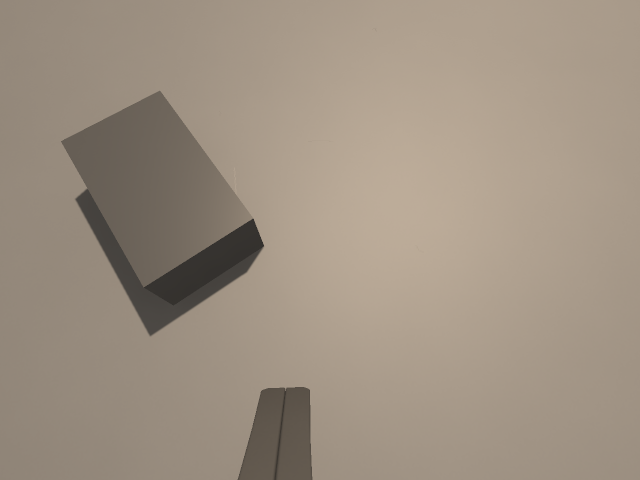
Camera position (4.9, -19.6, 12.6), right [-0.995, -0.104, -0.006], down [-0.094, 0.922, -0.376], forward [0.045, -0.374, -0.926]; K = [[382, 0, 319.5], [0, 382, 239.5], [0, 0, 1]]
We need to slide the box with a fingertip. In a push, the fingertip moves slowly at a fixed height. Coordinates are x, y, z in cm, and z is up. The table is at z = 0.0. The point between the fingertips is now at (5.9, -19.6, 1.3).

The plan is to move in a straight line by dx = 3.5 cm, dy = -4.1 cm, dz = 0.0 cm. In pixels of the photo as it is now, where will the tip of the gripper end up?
(195, 243)

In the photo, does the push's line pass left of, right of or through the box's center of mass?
Through it

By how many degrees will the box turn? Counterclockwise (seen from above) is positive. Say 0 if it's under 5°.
0
